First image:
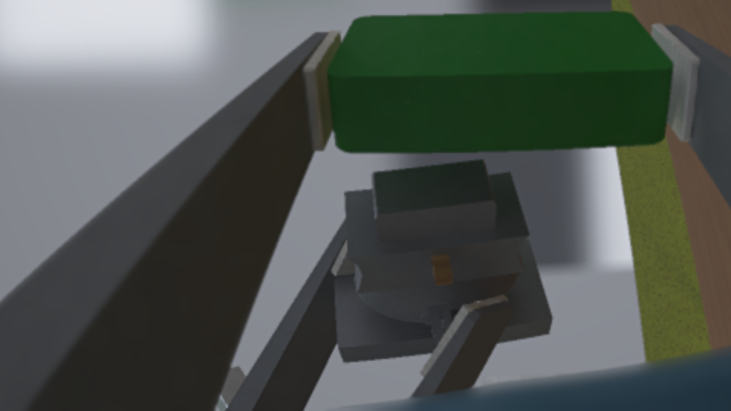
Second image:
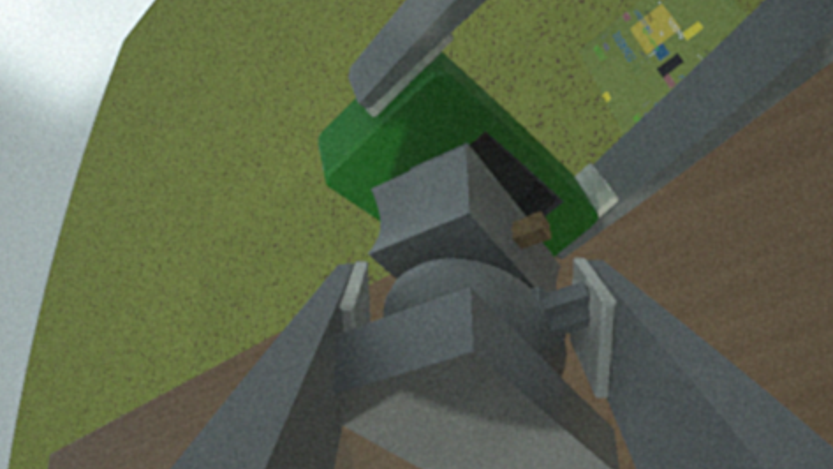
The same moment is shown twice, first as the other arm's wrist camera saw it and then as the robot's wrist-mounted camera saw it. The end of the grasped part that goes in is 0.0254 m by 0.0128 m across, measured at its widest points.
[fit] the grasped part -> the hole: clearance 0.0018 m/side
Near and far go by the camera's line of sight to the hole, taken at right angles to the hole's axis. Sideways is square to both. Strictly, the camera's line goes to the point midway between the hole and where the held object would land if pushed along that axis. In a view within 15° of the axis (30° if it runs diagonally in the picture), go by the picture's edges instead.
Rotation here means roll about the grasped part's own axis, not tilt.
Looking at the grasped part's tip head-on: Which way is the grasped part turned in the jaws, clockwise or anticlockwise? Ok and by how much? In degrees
31° clockwise
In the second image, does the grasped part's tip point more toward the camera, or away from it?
away
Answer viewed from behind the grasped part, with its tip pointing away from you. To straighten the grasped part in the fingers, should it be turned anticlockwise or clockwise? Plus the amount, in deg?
31° clockwise
